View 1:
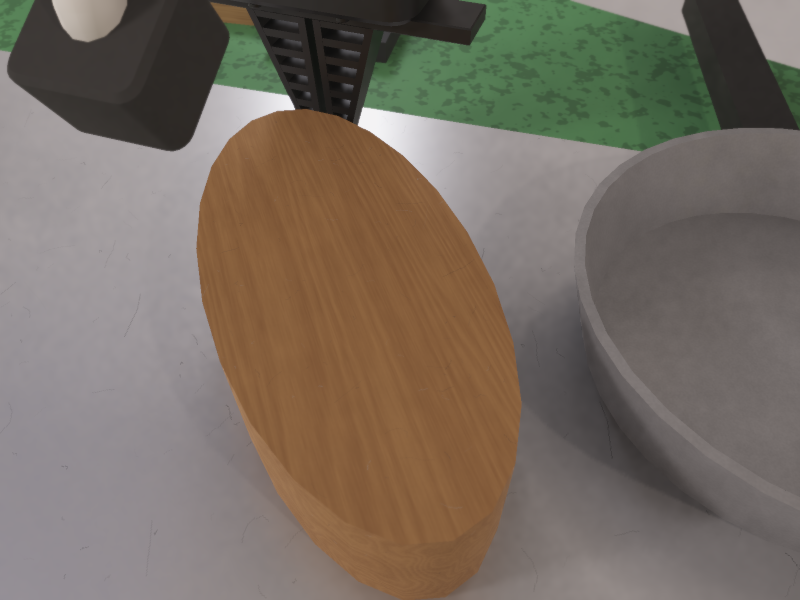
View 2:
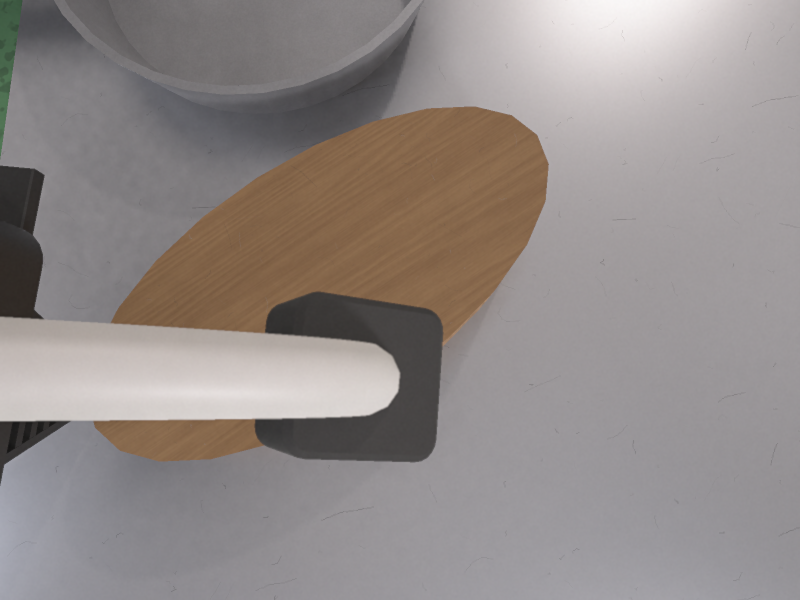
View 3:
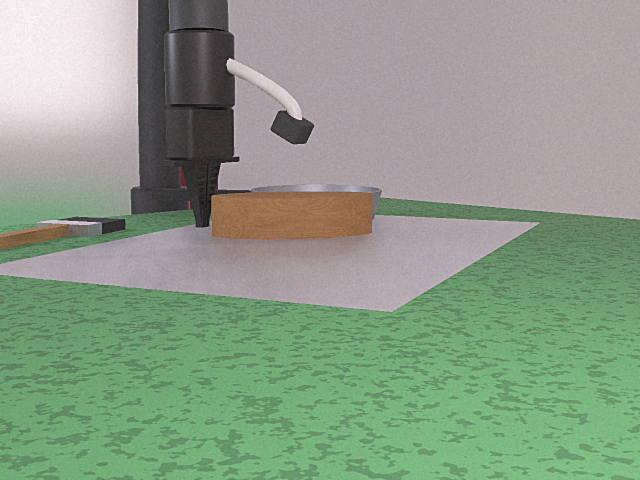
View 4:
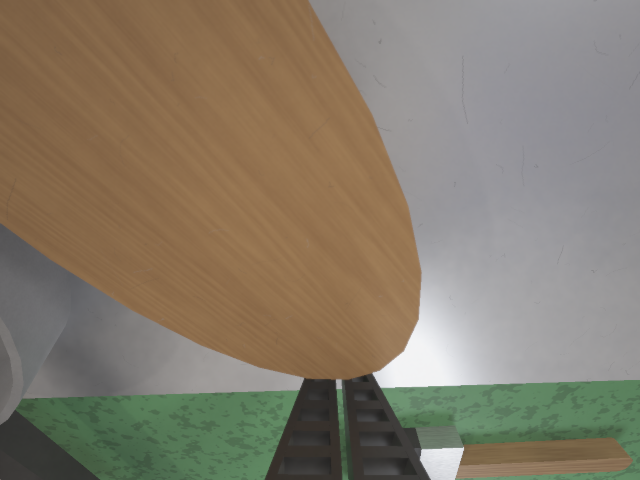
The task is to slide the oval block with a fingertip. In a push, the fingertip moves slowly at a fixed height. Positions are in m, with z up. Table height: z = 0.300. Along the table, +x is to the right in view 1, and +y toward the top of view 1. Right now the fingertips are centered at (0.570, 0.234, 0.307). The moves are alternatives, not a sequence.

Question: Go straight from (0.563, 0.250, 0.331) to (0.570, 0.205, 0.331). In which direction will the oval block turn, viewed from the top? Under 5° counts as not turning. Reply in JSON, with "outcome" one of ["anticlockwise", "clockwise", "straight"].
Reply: {"outcome": "straight"}

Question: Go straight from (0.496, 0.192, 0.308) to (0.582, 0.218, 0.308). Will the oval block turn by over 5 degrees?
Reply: Yes

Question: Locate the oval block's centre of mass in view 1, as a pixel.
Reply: (346, 309)

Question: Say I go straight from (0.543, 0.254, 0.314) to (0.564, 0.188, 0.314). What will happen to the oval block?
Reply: It slides along with almost no turn.

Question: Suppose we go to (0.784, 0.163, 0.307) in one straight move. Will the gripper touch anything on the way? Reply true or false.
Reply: true

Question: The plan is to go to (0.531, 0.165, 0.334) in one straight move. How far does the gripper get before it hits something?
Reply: About 0.012 m

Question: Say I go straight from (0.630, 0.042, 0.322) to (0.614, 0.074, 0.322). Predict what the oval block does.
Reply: It slides along with almost no turn.

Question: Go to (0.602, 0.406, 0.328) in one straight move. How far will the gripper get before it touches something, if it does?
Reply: All the way

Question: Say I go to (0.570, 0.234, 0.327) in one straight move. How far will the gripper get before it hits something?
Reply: All the way

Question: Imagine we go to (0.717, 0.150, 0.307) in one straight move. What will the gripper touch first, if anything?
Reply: The pan
